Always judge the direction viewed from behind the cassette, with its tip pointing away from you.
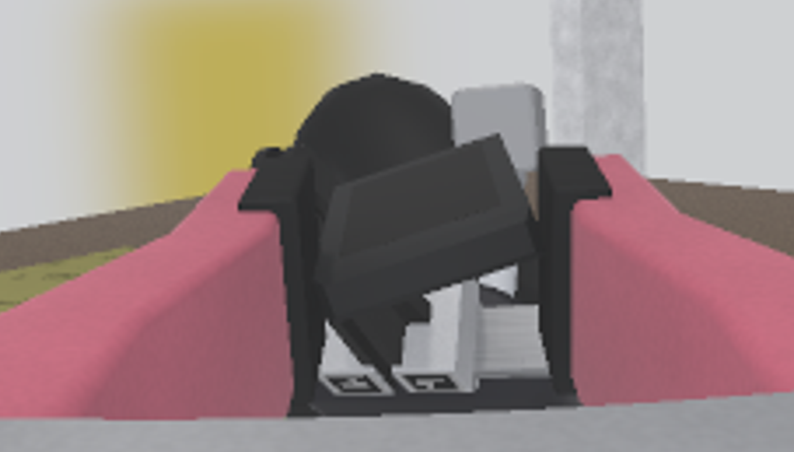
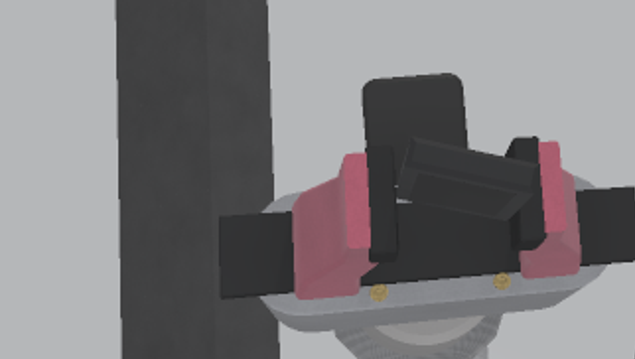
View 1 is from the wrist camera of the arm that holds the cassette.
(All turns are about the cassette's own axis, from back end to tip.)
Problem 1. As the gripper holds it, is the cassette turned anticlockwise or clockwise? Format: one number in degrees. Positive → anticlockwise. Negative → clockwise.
16
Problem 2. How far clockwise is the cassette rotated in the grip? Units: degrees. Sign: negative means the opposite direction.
-16
